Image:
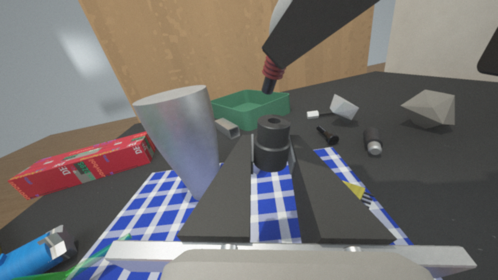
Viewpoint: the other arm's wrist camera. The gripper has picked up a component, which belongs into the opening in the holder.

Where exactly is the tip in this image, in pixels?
(266, 91)
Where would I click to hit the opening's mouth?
(274, 120)
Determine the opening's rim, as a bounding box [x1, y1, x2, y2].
[267, 118, 280, 123]
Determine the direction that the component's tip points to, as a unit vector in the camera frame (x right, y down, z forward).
[-0.19, 0.63, 0.75]
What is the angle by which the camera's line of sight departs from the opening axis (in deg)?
65.2
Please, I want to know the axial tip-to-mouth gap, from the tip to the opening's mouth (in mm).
12
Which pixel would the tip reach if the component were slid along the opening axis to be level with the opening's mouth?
(265, 110)
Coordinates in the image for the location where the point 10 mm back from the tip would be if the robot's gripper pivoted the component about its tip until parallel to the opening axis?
(268, 72)
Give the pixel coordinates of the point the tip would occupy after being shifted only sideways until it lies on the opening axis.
(276, 99)
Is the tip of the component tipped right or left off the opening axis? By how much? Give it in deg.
12.2 degrees left
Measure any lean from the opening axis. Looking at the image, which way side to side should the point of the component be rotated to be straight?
Right
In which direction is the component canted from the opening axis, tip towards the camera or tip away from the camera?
Away
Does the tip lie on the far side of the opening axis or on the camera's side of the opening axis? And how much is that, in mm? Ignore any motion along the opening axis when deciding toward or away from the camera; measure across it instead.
13 mm to the far side
